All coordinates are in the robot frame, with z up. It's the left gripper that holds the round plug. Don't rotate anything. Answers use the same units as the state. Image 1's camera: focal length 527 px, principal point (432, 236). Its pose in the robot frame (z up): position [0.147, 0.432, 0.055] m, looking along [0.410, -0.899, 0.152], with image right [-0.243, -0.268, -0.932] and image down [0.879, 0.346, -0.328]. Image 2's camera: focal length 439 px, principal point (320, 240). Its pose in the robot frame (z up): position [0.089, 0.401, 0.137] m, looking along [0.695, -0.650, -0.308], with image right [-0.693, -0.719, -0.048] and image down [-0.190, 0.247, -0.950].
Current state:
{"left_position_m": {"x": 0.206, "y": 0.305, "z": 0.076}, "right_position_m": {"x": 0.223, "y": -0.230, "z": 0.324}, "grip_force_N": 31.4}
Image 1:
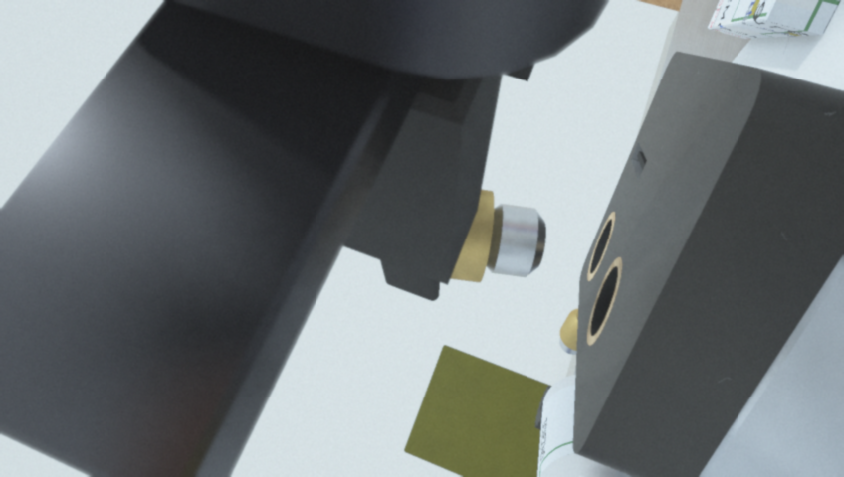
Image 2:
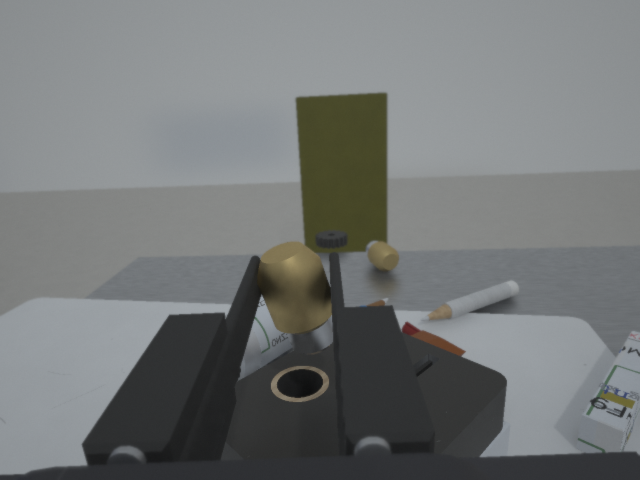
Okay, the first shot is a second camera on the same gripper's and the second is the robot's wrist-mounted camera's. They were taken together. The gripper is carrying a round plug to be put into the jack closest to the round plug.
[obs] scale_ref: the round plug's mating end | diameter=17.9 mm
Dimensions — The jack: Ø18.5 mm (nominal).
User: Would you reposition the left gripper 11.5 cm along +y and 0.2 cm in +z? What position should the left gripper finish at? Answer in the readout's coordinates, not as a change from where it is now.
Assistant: {"x": 0.206, "y": 0.420, "z": 0.078}
